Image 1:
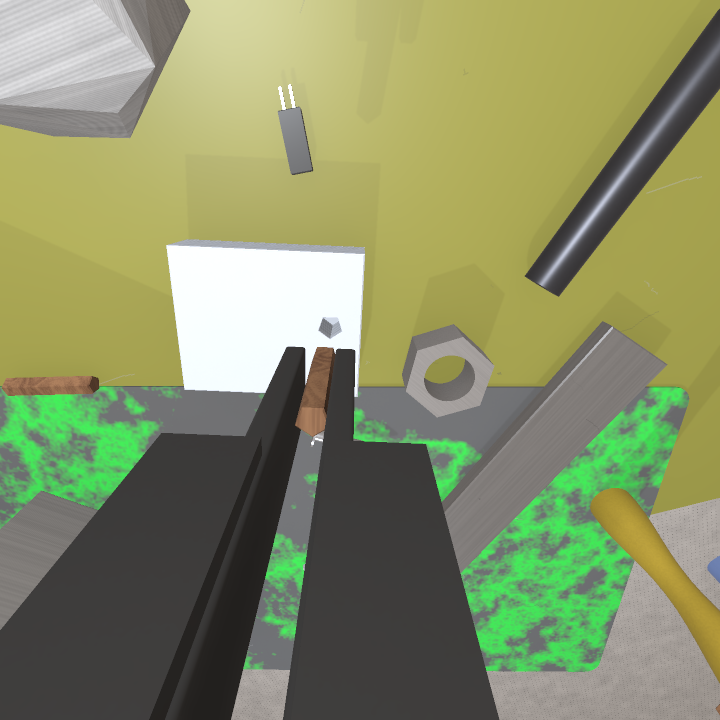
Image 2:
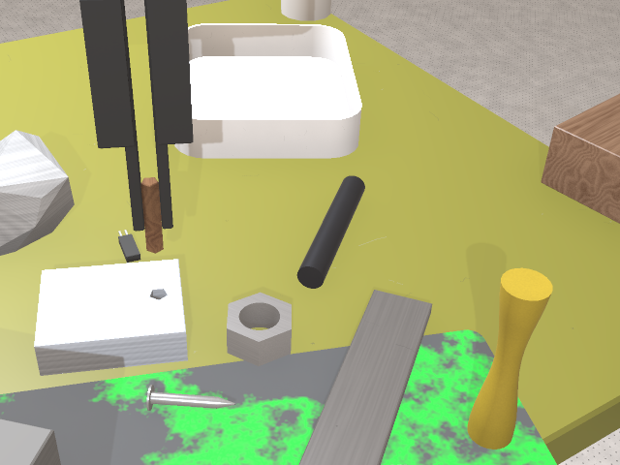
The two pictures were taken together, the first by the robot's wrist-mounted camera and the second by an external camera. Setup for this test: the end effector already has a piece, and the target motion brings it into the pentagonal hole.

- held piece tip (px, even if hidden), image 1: (325, 356)
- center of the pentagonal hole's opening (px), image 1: (330, 327)
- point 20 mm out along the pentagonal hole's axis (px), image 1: (326, 345)
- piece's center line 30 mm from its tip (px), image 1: (316, 402)
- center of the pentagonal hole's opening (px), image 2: (158, 293)
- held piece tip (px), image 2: (155, 248)
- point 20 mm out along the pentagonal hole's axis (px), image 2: (155, 262)
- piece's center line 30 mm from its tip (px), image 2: (150, 197)
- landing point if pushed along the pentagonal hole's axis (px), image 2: (158, 294)
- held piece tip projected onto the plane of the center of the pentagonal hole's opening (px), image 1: (330, 328)
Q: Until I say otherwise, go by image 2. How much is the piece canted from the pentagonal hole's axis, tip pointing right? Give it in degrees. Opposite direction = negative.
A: 0
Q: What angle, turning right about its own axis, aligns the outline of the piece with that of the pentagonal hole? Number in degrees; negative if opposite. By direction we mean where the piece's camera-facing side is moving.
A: 0
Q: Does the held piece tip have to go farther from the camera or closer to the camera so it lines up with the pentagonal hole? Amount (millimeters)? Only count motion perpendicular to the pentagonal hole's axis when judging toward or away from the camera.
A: 0 mm
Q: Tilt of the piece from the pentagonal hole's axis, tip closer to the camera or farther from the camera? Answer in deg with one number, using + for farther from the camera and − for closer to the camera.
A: 0
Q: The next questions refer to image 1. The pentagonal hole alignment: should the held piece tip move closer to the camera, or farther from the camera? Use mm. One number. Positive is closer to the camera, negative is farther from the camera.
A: 0
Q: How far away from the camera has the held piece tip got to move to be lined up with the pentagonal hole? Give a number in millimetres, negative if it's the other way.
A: 0
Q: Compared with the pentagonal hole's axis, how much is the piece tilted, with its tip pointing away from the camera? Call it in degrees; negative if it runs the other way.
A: 0
